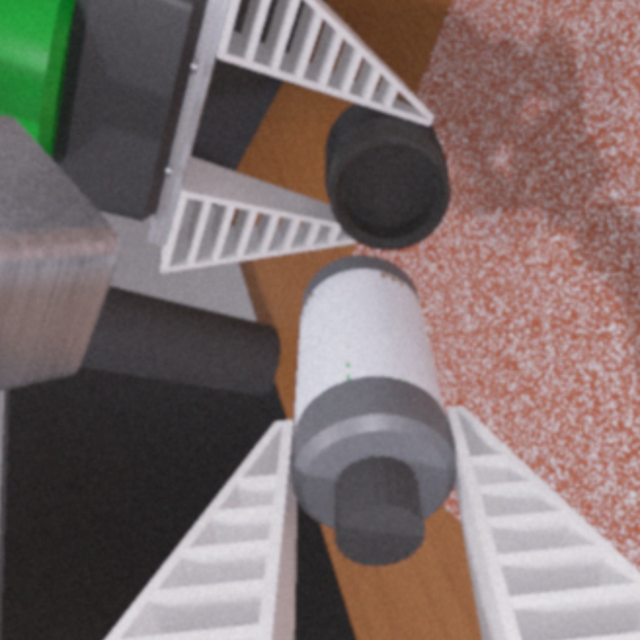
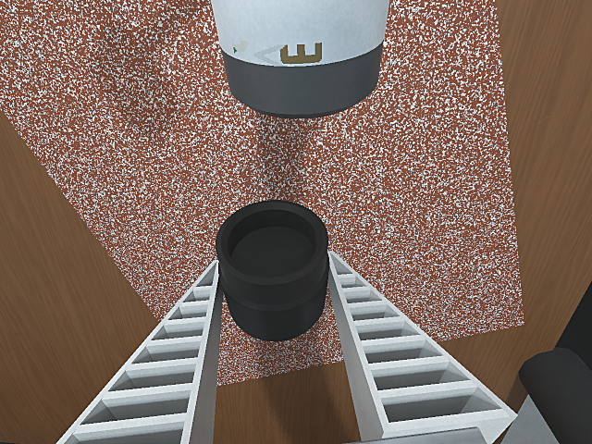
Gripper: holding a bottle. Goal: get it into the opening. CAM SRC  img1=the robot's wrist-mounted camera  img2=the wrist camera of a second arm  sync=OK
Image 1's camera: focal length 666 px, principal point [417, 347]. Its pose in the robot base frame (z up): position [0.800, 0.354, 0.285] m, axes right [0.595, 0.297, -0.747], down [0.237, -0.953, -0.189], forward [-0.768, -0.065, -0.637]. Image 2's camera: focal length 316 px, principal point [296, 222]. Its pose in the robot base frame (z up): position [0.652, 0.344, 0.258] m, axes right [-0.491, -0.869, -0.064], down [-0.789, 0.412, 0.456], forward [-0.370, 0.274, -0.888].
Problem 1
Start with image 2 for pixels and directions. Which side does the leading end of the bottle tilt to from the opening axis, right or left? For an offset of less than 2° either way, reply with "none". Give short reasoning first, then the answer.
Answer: Leading end at [303, 87]
10 mm back along its center line: [301, 35]
If it were straight, that would be at [303, 35]
The difference has a component of 2.4 px left
At about 5.13 px/mm, that's 2.4 / 5.13 = 0.5 mm
Its rear end leans asin(0.5 / 10) = 3° that way, so its leading end points right
So: Right
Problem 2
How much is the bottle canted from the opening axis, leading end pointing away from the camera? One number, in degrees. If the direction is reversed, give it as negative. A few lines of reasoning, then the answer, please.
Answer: Leading end at [303, 87]
10 mm back along its center line: [301, 35]
If it were straight, that would be at [303, 35]
The difference has a component of 0.3 px closer to the camera
At about 1.58 px/mm, that's 0.3 / 1.58 = 0.2 mm
Its rear end leans asin(0.2 / 10) = 1° that way, so its leading end points farther from the camera
So: 1
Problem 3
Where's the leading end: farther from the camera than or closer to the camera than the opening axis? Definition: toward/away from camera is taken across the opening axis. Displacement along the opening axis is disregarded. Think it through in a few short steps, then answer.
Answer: Image 2: leading end at [303, 87], opening at [272, 236]
Image 1: leading end at [361, 304], opening at [390, 197]
Let g be the gap along the axis, d the offset away from image 2's camera, and s the offset to the right in image 2
s ≈ 10.0 mm
In image 2 it looks 31.7 mm out along the axis: 0.67 g + 0.74 d - 0.05 s = 31.7
In image 1 it looks -13.2 mm across the axis (right is positive): 0.81 d - 0.58 s = -13.2
Solving: g = 58.1 mm, d = -9.1 mm
So: Closer
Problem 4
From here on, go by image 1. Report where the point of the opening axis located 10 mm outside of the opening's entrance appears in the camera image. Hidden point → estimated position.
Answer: [392, 209]
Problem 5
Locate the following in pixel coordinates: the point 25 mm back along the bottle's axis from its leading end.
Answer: [365, 355]
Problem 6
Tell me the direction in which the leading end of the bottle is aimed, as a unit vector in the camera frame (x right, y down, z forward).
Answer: [-0.11, -0.55, 0.83]
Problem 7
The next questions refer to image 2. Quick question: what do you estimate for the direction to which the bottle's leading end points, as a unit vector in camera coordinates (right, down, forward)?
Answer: [0.05, 0.68, 0.73]
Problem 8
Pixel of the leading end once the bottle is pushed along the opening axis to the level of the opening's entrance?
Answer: [300, 254]
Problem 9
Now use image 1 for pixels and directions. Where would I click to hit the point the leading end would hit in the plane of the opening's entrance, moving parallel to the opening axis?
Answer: [354, 211]
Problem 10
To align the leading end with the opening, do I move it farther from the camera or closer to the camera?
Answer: Closer
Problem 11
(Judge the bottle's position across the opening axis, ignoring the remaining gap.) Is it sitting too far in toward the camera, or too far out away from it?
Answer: Too far out away from it
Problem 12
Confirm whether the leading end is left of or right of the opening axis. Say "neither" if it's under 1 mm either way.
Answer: Left
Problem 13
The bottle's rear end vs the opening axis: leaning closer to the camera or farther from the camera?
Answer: Closer
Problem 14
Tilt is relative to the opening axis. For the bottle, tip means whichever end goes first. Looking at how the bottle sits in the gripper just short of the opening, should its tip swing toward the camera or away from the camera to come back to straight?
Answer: Its tip should swing 3° toward the camera.
